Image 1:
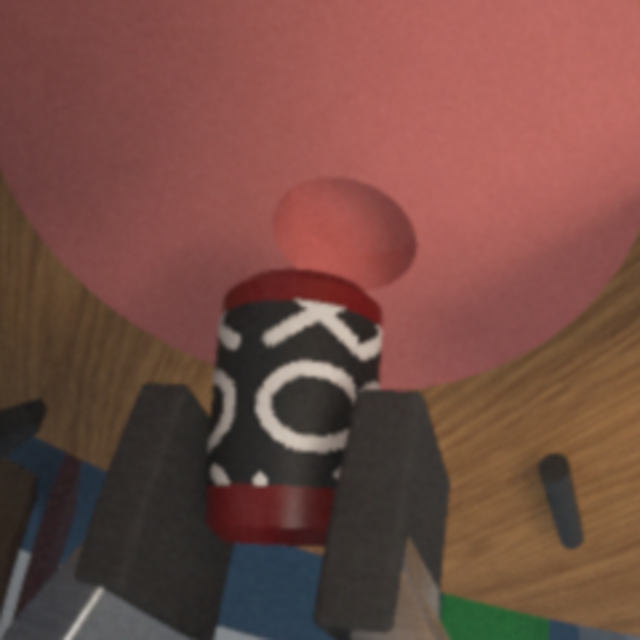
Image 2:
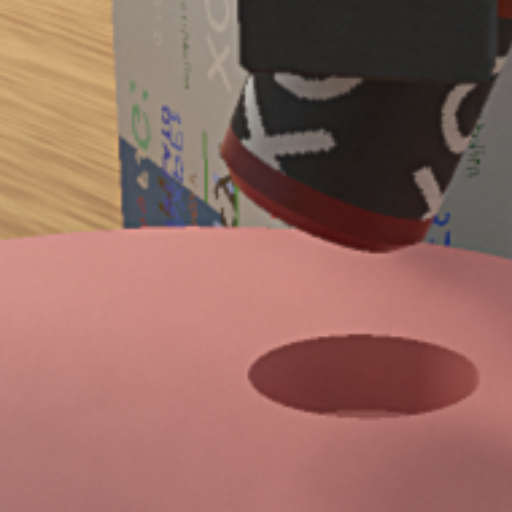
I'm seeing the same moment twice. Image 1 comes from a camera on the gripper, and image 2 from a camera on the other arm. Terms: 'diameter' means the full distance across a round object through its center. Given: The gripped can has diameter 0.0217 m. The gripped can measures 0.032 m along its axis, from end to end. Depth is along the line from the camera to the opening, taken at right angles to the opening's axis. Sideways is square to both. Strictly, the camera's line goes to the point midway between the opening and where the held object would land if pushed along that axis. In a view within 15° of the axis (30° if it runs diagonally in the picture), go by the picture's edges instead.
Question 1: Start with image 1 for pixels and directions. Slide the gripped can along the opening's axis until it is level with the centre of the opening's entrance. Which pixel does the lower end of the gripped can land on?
[336, 213]

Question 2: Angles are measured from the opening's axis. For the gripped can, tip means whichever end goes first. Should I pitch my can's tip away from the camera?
Yes.

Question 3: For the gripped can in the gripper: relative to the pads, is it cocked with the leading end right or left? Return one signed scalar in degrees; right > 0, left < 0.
-3

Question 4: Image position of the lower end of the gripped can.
[304, 295]

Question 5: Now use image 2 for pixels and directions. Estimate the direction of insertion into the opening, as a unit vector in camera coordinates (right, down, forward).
[-0.05, 0.90, 0.44]

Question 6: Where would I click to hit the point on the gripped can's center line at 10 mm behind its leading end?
[355, 117]

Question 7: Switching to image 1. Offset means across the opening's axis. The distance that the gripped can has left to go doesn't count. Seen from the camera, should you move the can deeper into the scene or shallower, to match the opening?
Deeper

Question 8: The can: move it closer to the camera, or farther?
Farther

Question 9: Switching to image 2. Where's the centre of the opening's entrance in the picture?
[365, 374]

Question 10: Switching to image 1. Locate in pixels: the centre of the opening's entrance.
[343, 237]

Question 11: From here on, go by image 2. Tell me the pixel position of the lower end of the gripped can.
[317, 208]

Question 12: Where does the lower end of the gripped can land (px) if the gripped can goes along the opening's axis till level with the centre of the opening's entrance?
[318, 371]

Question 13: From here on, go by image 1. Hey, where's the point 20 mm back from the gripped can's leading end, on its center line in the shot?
[293, 446]

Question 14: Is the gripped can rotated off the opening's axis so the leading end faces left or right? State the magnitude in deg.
13° left

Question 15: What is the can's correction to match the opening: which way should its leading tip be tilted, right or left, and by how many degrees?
Right, 13 degrees

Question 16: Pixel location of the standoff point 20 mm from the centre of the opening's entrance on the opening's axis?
[309, 336]

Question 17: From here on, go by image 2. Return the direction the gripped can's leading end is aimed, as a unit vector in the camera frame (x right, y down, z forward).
[-0.42, 0.82, 0.38]
